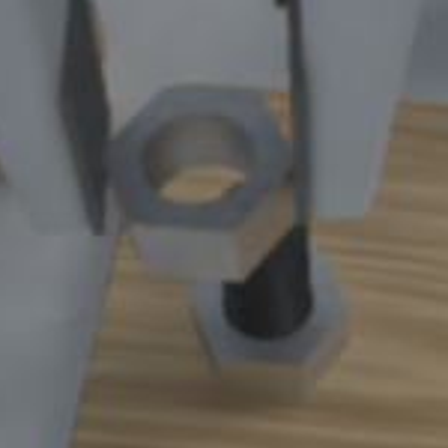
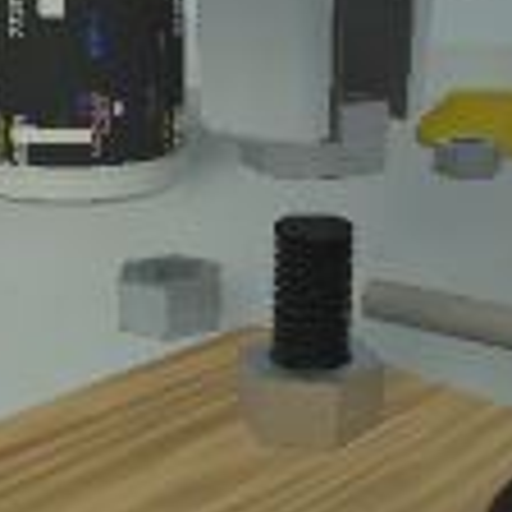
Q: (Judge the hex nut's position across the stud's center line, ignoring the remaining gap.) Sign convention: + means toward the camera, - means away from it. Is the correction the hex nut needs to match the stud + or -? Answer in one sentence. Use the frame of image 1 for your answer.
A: The correction is -.
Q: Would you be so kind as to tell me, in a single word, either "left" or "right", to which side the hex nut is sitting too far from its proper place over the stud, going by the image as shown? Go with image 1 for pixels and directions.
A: left
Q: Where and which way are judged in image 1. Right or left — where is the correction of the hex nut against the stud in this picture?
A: Right
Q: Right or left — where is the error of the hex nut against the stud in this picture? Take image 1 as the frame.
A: Left
